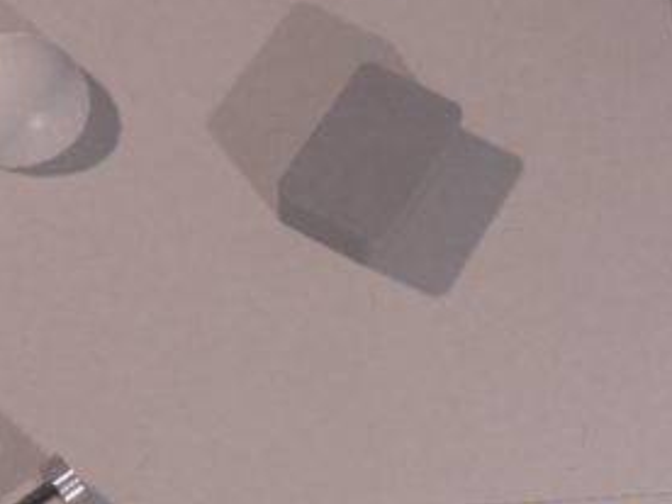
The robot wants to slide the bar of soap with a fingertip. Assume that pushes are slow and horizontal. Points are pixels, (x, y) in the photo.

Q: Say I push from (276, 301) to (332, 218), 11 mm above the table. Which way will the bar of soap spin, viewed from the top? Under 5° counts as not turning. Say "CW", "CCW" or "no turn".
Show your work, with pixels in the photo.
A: In the photo, it goes mostly up.
The center of mass is at (370, 163).
The push's line passes through the center of mass.
Pushing up, through the center of mass, slides it with almost no turn.
Answer: no turn
